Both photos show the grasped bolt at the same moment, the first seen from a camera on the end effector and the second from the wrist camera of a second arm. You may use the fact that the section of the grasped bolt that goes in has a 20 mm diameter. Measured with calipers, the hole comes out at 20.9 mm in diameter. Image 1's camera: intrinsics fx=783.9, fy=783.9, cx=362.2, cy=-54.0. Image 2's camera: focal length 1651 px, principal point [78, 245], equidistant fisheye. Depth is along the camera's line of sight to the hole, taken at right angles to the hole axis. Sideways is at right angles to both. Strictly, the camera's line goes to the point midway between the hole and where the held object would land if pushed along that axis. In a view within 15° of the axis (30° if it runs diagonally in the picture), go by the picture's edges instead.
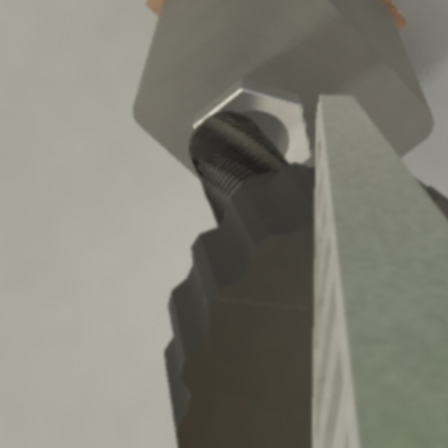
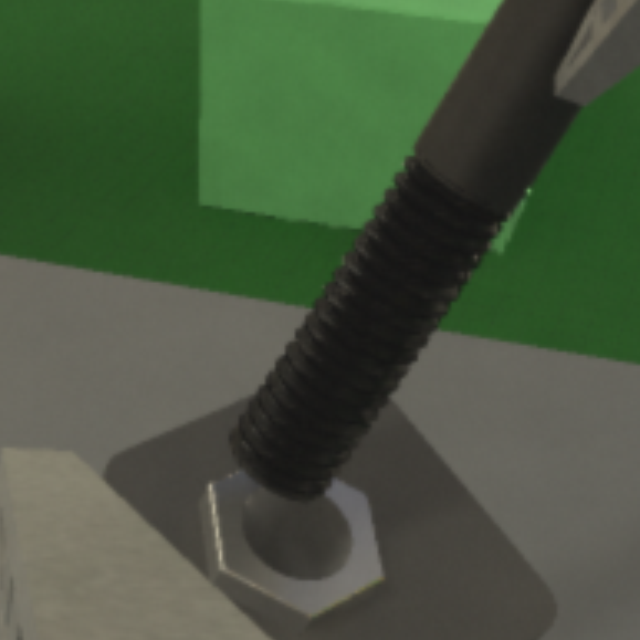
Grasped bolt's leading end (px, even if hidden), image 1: [225, 145]
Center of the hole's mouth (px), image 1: [253, 142]
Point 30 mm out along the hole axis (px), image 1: [253, 208]
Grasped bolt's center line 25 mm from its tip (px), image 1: [240, 170]
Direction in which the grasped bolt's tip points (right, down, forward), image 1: [-0.32, 0.00, 0.95]
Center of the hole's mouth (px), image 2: [297, 530]
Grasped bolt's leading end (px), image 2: [275, 465]
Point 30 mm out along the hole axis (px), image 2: [360, 430]
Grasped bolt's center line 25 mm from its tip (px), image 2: [349, 354]
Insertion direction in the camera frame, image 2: [-0.24, 0.67, 0.70]
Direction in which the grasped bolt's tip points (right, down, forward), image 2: [-0.44, 0.80, 0.41]
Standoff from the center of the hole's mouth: 9 mm
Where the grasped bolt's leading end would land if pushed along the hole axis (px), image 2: [258, 496]
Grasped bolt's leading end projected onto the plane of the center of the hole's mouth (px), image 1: [226, 126]
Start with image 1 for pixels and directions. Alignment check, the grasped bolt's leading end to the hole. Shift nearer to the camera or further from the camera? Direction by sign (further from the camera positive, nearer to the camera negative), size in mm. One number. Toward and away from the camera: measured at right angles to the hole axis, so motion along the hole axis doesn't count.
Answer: +5
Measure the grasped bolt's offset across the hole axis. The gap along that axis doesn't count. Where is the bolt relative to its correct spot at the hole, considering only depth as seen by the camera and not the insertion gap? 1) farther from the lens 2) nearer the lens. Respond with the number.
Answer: 2
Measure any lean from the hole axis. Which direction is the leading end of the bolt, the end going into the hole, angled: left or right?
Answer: left
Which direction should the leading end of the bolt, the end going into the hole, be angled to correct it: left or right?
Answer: right
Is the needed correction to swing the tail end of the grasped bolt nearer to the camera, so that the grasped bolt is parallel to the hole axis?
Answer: No
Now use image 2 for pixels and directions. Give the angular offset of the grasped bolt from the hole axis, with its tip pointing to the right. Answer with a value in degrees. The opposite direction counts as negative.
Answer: -2.7
